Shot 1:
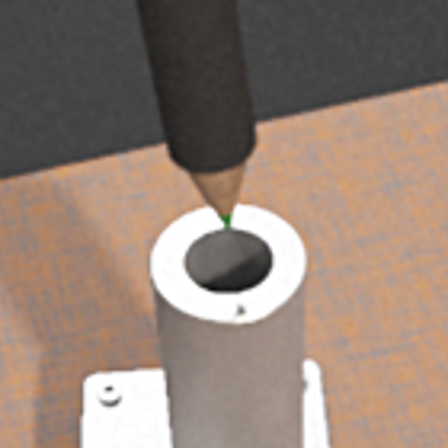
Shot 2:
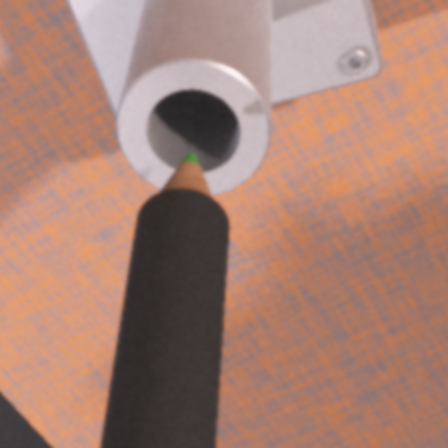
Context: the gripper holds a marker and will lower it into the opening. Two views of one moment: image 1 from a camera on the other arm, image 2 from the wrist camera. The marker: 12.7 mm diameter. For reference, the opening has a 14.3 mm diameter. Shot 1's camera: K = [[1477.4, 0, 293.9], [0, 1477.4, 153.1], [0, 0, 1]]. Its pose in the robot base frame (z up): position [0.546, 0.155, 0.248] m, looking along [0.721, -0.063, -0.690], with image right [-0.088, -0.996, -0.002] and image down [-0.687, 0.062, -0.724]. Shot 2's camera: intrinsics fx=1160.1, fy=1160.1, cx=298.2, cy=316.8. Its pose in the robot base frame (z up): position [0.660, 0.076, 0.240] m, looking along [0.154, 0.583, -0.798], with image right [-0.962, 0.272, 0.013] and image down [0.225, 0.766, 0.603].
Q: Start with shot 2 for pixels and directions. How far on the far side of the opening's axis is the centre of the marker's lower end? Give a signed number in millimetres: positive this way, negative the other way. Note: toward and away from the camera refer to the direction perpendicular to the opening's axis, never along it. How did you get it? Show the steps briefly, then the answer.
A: Shot 2: leading end at (191, 155), opening at (193, 132)
Shot 1: leading end at (227, 226), opening at (228, 260)
Let g be the gap along the axis, d the offset away from shot 2's camera, and s the offset to the right in shot 2
s ≈ 0.1 mm
In shot 2 it looks 3.4 mm out along the axis: 0.47 g + 0.88 d = 3.4
In shot 1 it looks 5.0 mm out along the axis: 0.67 g + 0.3 d - 0.68 s = 5.0
Solving: g = 7.7 mm, d = -0.2 mm
=> -0.2
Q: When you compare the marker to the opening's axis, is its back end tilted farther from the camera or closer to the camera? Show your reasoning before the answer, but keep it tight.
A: If it were straight, the marker would be seen about 29° from end-on
It's seen about 35° from end-on
Its back end leans 35 - 29 = 6° farther from the camera, so its leading end points closer to the camera
=> Farther
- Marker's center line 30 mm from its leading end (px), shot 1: (198, 66)
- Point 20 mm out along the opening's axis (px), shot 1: (223, 164)
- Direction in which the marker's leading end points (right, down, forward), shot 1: [0.10, 0.74, 0.66]
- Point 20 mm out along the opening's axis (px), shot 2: (184, 201)
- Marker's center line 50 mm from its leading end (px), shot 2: (162, 410)
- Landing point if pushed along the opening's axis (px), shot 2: (194, 131)
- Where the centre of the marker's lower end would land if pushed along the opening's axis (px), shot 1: (229, 261)
